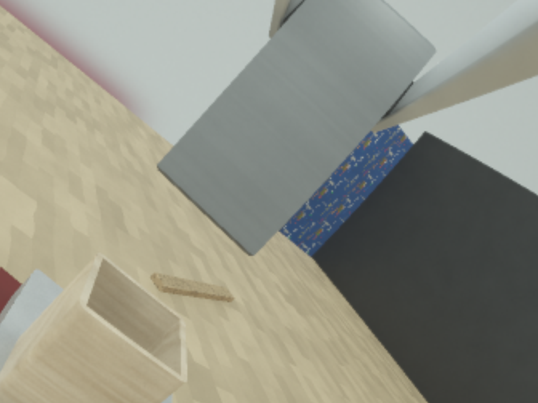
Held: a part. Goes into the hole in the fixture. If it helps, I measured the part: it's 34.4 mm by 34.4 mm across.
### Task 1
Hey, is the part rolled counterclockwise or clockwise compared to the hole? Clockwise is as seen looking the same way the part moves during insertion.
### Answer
Clockwise
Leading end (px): [210, 205]
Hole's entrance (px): [138, 313]
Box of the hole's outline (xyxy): [86, 257, 181, 376]
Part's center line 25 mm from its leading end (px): [269, 142]
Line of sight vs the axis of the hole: 66°
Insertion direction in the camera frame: [-0.66, 0.74, 0.14]
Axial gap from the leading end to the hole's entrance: 40.6 mm
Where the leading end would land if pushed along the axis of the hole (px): [120, 298]
